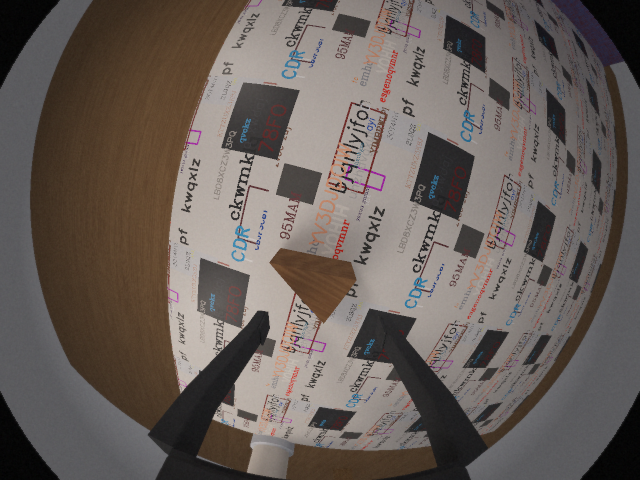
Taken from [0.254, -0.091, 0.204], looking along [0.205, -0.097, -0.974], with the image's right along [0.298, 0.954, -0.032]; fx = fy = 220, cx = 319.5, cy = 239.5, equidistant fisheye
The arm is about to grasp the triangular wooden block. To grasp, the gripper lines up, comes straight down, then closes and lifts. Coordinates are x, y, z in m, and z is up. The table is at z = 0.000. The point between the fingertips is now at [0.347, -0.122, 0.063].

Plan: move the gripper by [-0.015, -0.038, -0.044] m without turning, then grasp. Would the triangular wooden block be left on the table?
Yes

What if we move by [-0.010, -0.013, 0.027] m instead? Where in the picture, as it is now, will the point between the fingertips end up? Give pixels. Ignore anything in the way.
[298, 339]

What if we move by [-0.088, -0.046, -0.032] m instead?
[240, 225]

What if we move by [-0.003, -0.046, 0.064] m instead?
[242, 392]

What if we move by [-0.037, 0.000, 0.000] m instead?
[307, 281]

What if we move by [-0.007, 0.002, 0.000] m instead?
[322, 315]

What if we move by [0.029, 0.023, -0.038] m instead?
[356, 319]
